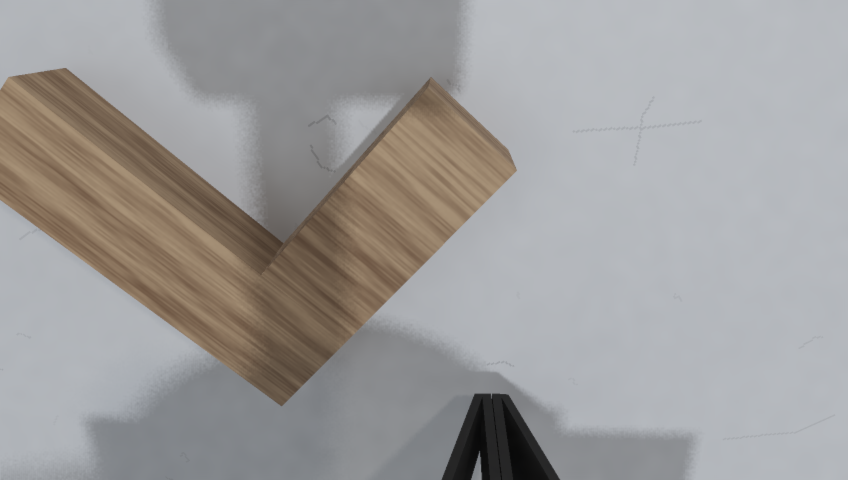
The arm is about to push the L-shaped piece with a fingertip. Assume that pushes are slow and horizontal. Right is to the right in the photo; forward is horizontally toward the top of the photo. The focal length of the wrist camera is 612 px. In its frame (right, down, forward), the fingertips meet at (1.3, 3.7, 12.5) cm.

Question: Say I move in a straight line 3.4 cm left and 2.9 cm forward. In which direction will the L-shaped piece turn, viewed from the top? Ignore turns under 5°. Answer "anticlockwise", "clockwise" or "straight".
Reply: straight

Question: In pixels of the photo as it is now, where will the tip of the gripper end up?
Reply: (316, 288)

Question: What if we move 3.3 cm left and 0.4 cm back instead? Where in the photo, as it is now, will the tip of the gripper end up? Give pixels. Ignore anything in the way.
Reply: (327, 432)
